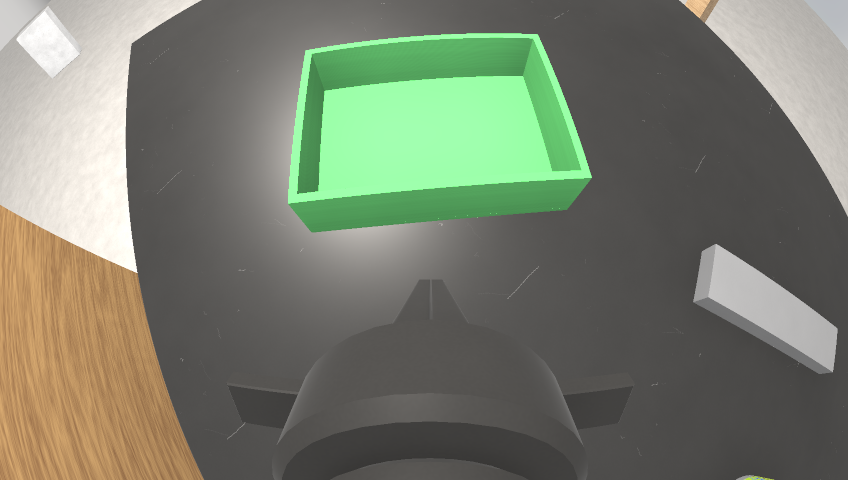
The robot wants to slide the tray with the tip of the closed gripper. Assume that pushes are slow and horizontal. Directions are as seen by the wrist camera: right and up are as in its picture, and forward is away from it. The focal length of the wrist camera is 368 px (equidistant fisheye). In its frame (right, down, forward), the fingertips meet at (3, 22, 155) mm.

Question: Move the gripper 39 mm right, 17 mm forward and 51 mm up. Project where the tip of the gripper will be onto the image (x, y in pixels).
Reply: (509, 181)

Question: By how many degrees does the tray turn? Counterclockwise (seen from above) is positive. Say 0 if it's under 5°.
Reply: 14
